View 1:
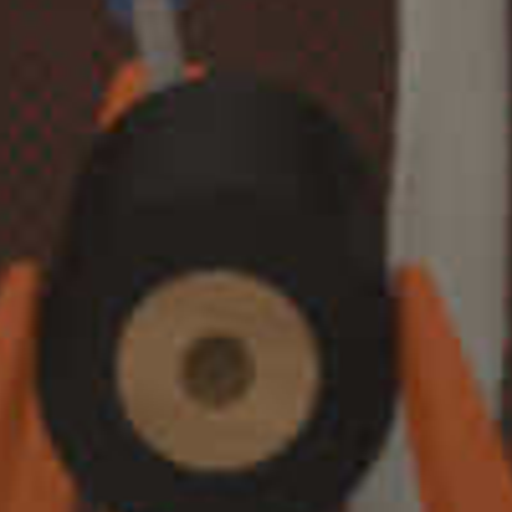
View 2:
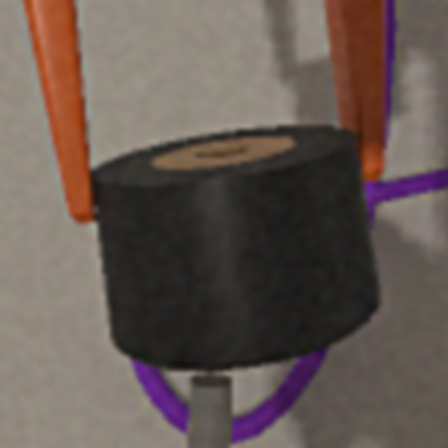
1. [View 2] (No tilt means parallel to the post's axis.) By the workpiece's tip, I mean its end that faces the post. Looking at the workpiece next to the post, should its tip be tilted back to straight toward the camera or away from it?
Its tip should be tilted back toward the camera.
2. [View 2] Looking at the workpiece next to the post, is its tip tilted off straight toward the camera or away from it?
Its tip is tilted off away from the camera.
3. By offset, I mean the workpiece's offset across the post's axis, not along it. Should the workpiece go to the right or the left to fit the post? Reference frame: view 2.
It should go to the left.
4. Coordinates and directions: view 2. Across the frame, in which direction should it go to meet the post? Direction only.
left
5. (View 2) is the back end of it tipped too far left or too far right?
left
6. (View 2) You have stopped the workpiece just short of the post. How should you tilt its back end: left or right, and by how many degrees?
Right, 10°
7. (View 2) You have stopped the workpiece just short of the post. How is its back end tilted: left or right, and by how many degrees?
Left, 10°
